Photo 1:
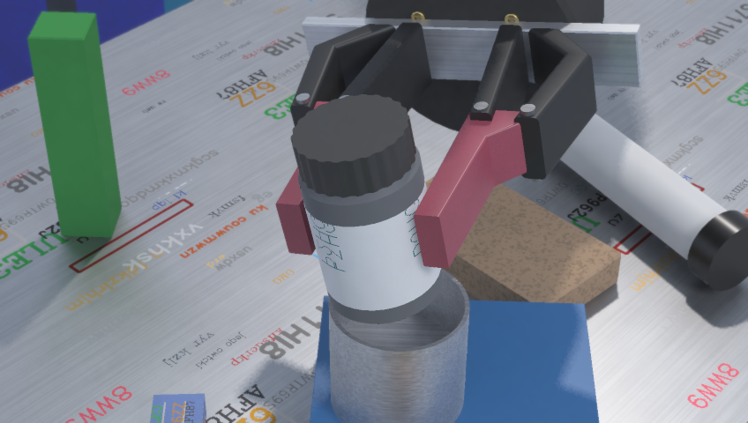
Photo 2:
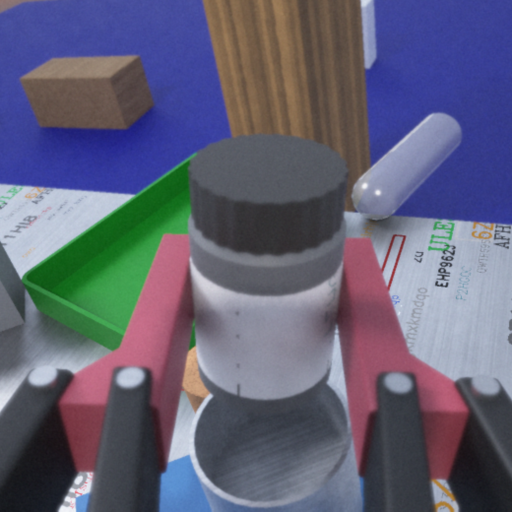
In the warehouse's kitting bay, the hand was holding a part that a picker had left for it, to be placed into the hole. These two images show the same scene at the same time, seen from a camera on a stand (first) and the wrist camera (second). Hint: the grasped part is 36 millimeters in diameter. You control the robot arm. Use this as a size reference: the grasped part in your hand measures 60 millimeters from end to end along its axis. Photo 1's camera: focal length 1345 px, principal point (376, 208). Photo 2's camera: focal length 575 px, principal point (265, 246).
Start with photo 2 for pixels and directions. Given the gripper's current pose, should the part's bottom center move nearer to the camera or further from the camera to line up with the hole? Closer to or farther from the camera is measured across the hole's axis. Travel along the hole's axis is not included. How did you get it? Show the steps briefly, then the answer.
Photo 2: bottom at (264, 366), hole at (269, 427)
Photo 1: bottom at (387, 289), hole at (399, 303)
Let g be the gap along the axis, d the offset away from photo 2's camera, and s the offset to the right in photo 2
s ≈ 2.6 mm
In photo 2 it looks 15.7 mm out along the axis: 0.59 g + 0.8 d - 0.01 s = 15.7
In photo 1 it looks 4.3 mm out along the axis: 0.76 g - 0.65 d + 0.08 s = 4.3
Solving: g = 13.6 mm, d = 9.6 mm
=> Nearer
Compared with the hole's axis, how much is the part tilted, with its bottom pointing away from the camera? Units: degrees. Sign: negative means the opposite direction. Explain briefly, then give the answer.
If it were straight, the part would be seen about 42° from end-on
It's seen about 44° from end-on
Its upper end leans 44 - 42 = 2° further from the camera, so its bottom points nearer to the camera
=> -2
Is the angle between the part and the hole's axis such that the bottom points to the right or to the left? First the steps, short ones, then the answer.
Bottom at (264, 366)
50 mm back along its center line: (267, 207)
If it were straight, that would be at (228, 216)
The difference has a component of 40.9 px to the right
At about 4.48 px/mm, that's 40.9 / 4.48 = 9.1 mm
Its upper end leans asin(9.1 / 50) = 10° that way, so its bottom points to the left
=> Left
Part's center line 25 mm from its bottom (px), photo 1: (372, 225)
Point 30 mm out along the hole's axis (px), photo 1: (400, 229)
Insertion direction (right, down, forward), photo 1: [-0.01, 0.80, 0.60]
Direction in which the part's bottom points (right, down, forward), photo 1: [0.18, 0.79, 0.58]
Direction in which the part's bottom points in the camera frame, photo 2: [-0.02, 0.83, 0.55]
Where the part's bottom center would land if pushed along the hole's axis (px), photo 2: (272, 397)
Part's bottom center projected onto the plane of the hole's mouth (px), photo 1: (386, 322)
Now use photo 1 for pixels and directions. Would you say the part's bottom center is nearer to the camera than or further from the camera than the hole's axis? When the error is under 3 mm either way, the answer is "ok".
Nearer
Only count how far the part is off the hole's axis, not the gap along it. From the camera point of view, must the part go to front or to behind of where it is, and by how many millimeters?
To behind, 9.1 mm
